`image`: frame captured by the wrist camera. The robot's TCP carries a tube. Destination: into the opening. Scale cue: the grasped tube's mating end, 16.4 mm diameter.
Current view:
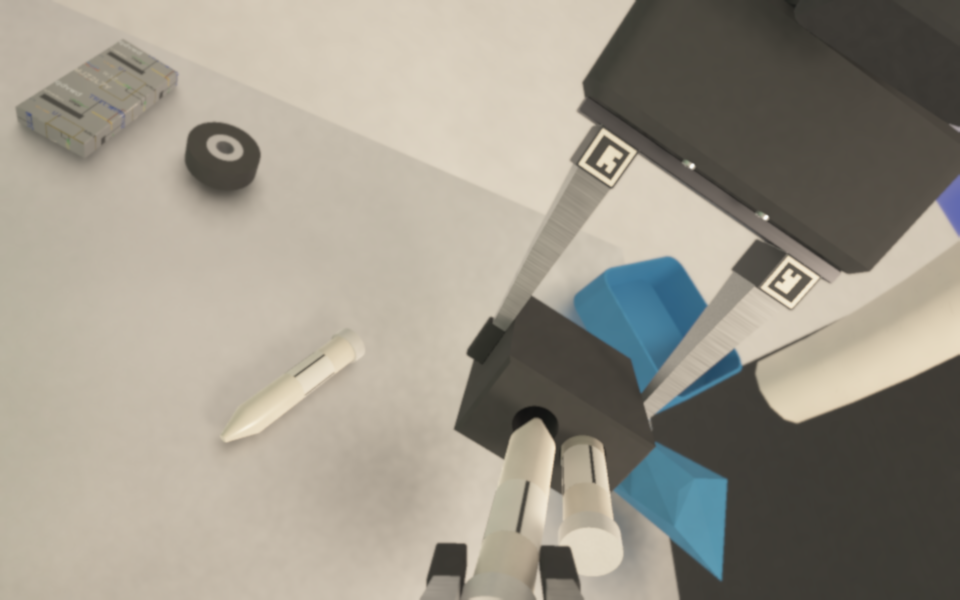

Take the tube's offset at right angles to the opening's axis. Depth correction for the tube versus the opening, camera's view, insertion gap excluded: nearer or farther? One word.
farther

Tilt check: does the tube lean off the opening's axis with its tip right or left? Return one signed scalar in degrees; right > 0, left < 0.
+5

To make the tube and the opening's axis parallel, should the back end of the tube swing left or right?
right

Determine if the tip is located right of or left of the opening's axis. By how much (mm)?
0.6 mm right

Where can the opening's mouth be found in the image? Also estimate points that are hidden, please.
(535, 425)

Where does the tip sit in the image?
(536, 422)

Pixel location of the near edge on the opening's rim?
(536, 405)

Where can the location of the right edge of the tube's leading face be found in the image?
(542, 423)

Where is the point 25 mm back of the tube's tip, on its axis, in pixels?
(528, 463)

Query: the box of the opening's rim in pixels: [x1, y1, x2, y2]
[511, 405, 558, 445]

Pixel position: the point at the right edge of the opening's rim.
(558, 427)

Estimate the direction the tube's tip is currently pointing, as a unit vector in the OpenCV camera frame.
[0.21, -0.36, 0.91]

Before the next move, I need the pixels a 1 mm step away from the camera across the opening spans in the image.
2.2

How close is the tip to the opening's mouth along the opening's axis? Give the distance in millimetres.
1.0 mm

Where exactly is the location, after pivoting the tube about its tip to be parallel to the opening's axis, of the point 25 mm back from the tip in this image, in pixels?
(534, 464)

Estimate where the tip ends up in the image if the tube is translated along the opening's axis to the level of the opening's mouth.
(536, 421)
